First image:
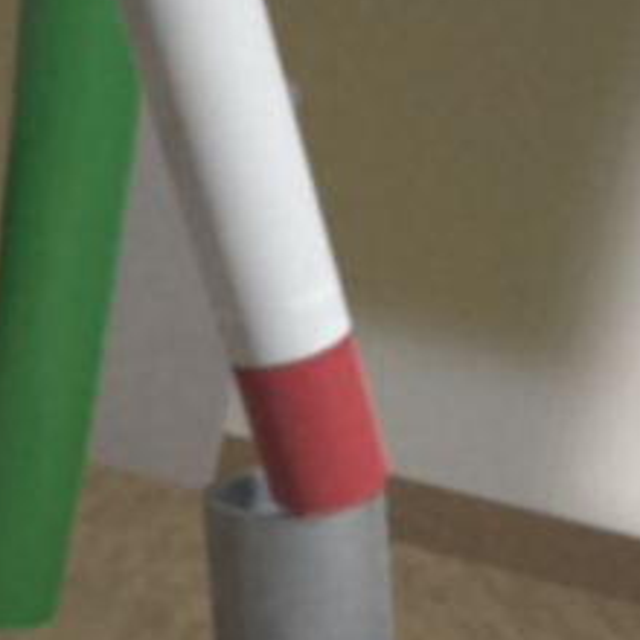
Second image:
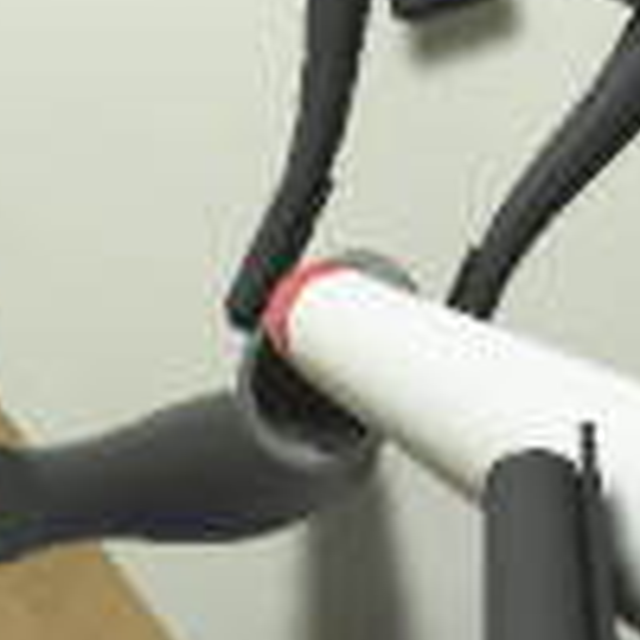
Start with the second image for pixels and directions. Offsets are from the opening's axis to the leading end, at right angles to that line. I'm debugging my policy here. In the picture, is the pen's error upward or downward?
Upward
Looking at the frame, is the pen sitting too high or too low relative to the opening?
Too high
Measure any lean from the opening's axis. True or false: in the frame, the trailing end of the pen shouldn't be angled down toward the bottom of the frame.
False
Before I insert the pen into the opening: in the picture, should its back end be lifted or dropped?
Dropped
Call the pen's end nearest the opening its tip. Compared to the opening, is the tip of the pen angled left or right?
Left.
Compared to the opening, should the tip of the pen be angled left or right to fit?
Right.
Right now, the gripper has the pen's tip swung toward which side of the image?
Left
